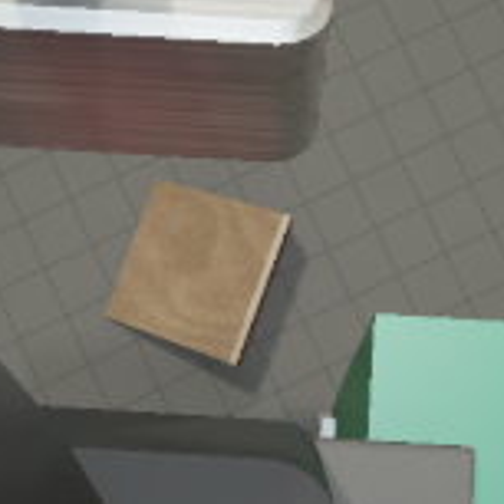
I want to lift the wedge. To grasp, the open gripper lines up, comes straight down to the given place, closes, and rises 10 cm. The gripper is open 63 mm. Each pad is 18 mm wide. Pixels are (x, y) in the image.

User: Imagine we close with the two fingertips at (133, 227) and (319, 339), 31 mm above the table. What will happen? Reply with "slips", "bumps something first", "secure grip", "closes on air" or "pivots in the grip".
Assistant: closes on air
